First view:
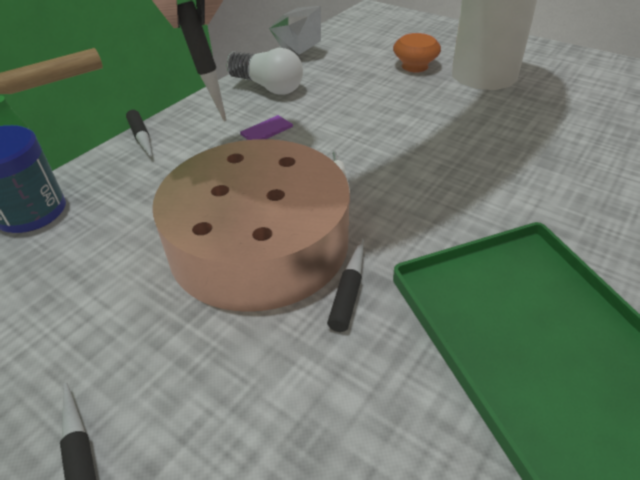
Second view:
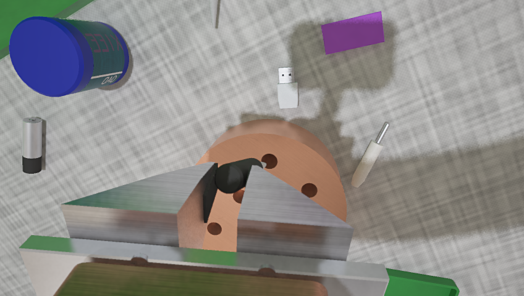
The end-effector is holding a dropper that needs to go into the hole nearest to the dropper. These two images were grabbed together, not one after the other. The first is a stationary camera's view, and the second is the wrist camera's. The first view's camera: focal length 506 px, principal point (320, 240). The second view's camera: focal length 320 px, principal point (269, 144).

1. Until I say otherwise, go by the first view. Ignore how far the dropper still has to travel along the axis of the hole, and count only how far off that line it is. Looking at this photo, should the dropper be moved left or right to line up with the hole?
It should be moved right.
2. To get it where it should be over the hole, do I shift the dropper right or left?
right
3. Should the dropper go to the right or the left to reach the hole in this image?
The right
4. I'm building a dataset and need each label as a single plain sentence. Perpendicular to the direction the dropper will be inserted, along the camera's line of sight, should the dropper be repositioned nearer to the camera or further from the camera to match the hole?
It should be repositioned nearer to the camera.
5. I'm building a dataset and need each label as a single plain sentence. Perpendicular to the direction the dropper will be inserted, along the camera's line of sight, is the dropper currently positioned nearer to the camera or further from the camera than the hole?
It is positioned further from the camera.
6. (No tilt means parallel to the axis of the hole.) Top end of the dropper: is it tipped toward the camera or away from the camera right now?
away
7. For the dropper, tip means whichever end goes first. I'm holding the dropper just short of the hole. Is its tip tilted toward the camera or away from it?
Toward the camera.
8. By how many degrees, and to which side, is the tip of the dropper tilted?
10° to the right
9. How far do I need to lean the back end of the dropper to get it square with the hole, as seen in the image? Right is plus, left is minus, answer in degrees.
10°
